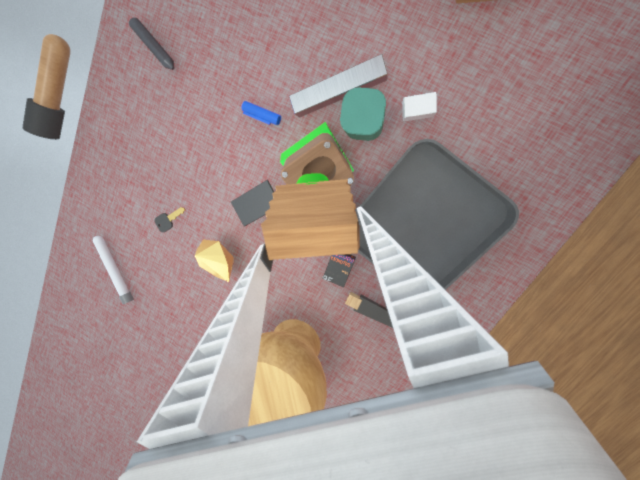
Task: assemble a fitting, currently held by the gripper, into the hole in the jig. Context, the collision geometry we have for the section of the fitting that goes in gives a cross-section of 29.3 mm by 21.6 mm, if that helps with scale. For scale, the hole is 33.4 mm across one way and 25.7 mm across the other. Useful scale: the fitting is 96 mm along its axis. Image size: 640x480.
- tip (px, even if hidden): [313, 184]
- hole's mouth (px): [319, 172]
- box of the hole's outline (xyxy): [302, 156, 336, 187]
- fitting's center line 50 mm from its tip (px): [312, 208]
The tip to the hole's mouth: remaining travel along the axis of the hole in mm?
Unclear at this size: roughly 14 to 41 mm. A closer look would help.
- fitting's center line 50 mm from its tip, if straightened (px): [312, 209]
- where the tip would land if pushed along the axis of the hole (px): [313, 177]
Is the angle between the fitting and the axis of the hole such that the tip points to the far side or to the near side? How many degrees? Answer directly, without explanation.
0°
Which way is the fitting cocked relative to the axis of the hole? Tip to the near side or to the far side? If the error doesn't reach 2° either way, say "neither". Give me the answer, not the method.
neither
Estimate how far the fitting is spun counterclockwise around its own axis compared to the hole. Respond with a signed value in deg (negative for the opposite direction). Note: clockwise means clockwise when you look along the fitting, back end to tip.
-29
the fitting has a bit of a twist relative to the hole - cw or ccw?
cw
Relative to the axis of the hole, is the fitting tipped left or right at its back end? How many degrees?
0°
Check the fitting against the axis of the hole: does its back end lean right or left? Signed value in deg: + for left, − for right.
0
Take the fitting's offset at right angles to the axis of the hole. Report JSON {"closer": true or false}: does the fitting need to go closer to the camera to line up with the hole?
{"closer": true}
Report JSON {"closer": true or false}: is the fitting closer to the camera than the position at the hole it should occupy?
{"closer": false}
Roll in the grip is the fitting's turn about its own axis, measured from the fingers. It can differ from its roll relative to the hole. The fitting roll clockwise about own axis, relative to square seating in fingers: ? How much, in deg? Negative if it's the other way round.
+18
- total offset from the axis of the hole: 7.4 mm
